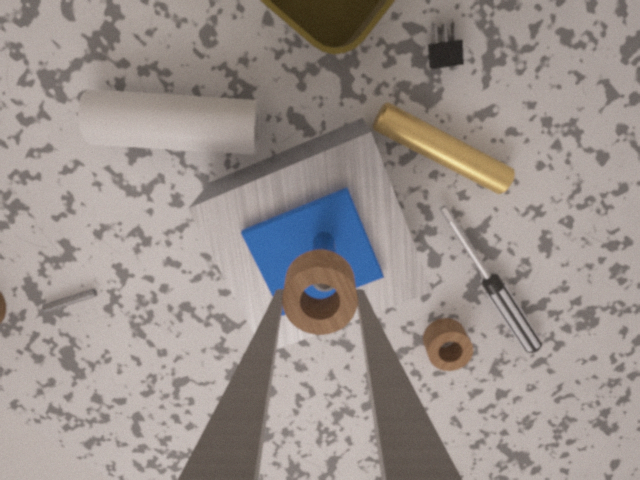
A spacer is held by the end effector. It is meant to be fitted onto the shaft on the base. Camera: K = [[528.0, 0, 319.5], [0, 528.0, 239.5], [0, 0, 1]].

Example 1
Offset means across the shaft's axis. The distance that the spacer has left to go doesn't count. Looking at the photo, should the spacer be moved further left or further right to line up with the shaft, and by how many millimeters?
Further right, 2.0 mm
